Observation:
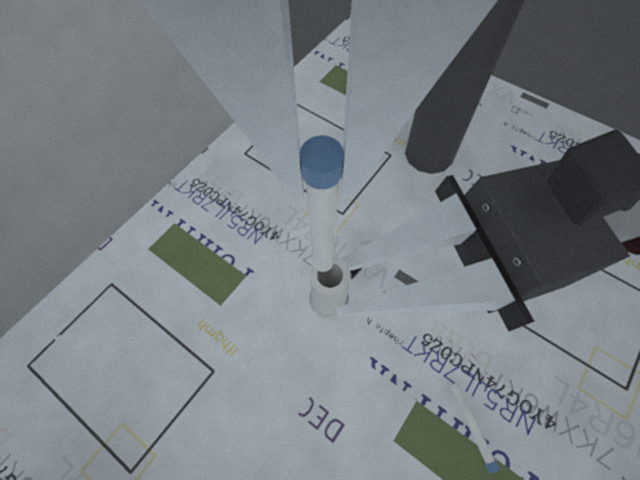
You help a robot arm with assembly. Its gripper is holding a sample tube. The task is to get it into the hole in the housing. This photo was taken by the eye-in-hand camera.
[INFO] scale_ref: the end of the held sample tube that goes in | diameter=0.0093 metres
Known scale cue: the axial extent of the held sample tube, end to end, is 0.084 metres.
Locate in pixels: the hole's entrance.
(329, 275)
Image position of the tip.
(323, 262)
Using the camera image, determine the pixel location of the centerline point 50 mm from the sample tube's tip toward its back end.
(322, 213)
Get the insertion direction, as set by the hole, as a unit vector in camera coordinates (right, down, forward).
[0.01, 0.41, 0.91]
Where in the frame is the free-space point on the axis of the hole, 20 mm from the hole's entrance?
(330, 259)
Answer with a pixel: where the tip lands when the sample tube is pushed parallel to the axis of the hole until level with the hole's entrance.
(323, 266)
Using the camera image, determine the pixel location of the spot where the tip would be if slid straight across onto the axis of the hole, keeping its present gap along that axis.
(330, 271)
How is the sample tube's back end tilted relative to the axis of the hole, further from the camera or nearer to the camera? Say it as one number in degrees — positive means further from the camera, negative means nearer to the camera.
-1
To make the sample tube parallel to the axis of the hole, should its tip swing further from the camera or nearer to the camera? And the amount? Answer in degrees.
nearer, 1°
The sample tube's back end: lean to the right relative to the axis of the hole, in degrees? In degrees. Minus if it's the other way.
0
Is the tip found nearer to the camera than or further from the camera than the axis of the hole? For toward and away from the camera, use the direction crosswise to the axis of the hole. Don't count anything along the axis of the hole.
further
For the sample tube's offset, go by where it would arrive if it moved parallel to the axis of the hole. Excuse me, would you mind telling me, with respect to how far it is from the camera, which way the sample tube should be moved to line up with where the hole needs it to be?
Nearer the camera
